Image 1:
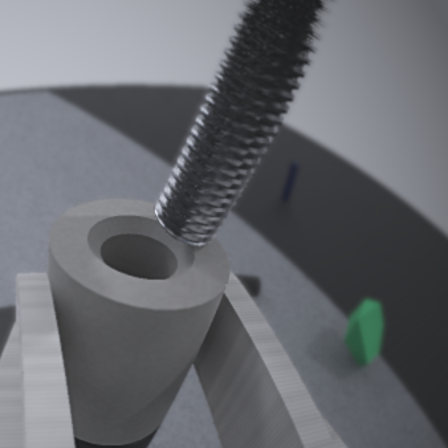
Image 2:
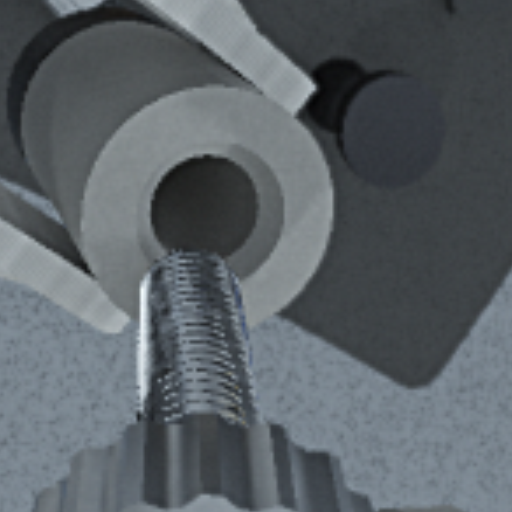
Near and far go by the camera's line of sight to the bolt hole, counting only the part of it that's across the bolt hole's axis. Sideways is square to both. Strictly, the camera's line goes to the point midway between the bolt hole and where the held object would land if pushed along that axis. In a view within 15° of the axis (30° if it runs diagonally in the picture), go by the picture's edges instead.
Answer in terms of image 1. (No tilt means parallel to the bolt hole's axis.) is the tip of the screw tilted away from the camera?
yes

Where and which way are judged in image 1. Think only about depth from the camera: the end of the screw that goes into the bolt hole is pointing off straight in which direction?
Away from the camera

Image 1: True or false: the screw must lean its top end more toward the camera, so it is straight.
False

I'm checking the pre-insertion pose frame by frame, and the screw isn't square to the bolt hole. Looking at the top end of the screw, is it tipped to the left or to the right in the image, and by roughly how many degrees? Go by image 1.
To the right, about 14.0°

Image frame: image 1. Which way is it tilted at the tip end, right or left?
left

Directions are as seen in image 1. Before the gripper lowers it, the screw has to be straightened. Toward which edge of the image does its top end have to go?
Left

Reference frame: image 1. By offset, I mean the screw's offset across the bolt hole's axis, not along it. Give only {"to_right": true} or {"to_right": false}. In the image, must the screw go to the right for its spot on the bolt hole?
{"to_right": false}

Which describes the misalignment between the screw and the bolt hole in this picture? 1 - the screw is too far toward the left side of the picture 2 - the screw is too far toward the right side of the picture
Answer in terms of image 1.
2

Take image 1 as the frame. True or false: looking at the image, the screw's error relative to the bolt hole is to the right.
True

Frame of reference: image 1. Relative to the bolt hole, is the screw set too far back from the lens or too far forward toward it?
Too far back from the lens, 5.2 mm.
